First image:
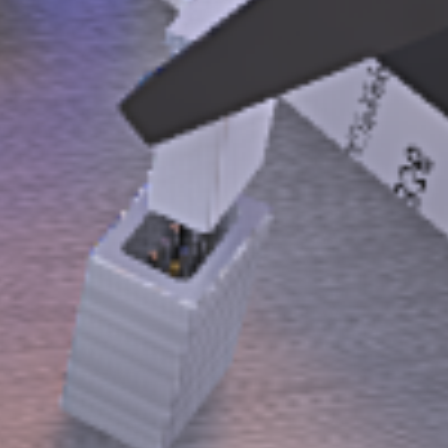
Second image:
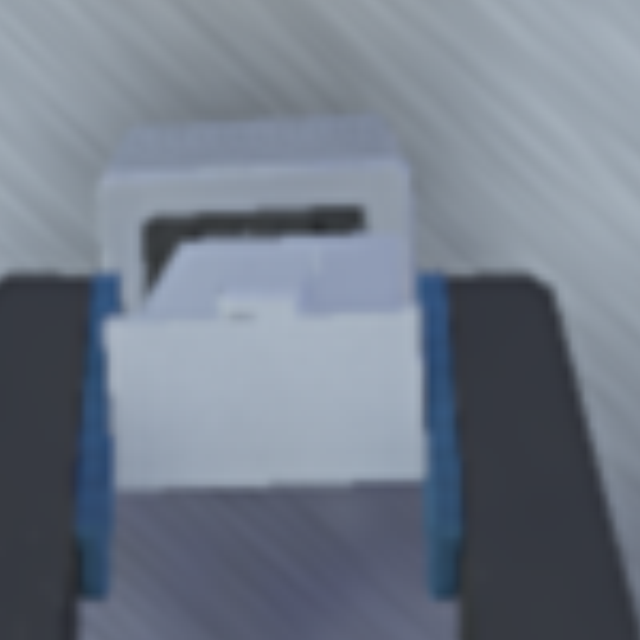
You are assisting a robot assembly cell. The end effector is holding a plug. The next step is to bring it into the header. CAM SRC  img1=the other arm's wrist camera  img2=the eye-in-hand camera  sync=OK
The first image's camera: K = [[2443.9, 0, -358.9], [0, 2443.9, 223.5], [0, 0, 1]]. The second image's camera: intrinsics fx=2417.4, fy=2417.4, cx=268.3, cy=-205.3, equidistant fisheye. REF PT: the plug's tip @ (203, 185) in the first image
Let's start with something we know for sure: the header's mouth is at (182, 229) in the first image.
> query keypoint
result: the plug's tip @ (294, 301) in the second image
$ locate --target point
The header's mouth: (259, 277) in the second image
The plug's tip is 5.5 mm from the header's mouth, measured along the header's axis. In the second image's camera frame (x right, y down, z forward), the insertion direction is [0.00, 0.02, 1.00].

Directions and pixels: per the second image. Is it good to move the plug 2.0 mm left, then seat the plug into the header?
No. Swing the plug's back end 3° right, pivoting on its tip. Then make that move, and guide it straight in.
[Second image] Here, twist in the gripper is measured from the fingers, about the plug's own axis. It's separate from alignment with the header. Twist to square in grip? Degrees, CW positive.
+3°
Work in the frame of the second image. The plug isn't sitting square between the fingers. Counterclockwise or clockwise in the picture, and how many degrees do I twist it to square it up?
Clockwise, 3°
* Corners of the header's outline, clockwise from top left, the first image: (177, 177), (245, 209), (187, 284), (117, 250)
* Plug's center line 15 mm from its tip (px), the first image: (222, 85)
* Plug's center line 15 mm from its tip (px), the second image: (279, 353)
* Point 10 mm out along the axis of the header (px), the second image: (258, 309)
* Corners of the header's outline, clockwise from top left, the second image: (139, 215), (370, 202), (378, 338), (148, 350)
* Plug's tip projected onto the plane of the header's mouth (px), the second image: (293, 284)
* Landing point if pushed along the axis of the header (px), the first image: (195, 220)
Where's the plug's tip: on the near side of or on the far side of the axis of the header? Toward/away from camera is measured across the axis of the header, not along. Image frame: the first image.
Far side
